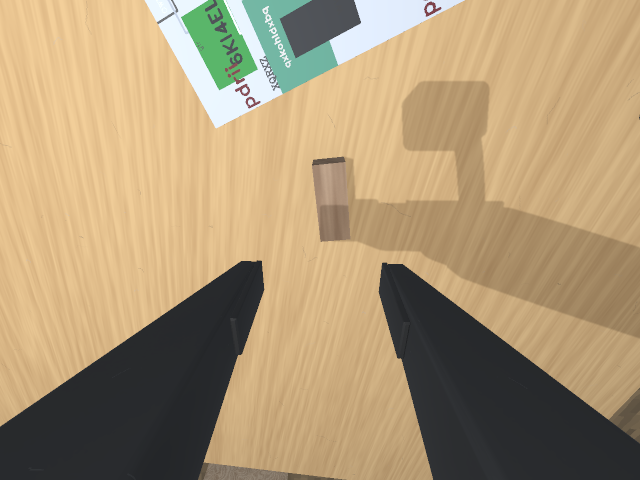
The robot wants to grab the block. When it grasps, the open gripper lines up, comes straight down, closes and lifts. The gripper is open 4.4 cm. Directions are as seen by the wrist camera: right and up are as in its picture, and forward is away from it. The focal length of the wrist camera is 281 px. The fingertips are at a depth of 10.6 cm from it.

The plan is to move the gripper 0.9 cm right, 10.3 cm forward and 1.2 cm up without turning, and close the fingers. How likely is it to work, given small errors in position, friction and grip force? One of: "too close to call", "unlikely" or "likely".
too close to call

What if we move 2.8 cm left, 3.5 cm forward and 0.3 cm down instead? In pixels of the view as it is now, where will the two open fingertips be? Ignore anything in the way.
(222, 271) and (309, 273)

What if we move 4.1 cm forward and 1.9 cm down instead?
(279, 300) and (363, 302)

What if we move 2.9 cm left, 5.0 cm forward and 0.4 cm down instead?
(228, 270) and (307, 271)

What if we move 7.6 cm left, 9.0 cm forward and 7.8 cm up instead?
(180, 148) and (243, 148)
